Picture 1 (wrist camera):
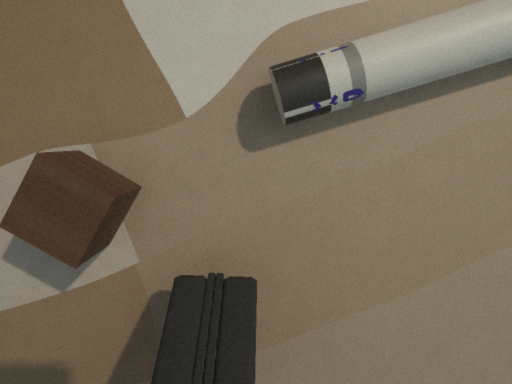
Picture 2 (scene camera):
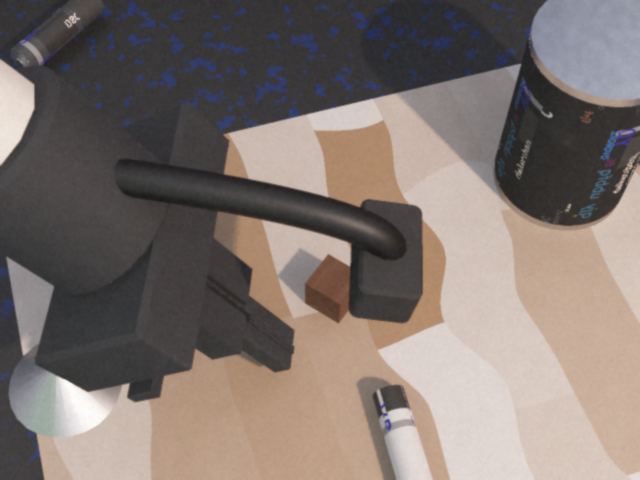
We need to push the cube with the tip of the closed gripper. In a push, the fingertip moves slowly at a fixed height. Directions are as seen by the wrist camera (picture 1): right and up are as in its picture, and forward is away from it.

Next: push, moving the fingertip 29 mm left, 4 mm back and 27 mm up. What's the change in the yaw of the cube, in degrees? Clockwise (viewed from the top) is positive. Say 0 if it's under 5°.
-30

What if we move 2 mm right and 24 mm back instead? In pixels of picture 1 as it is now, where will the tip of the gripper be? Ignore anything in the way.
[214, 311]

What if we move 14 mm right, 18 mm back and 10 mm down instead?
[268, 348]

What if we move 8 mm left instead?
[189, 283]
